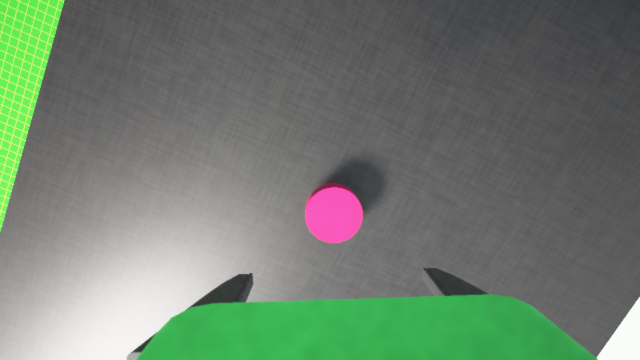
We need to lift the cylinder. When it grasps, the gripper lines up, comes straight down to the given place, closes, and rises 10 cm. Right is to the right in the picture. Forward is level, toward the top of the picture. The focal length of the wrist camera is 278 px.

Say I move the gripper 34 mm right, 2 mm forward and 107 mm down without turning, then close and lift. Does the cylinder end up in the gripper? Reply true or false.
false
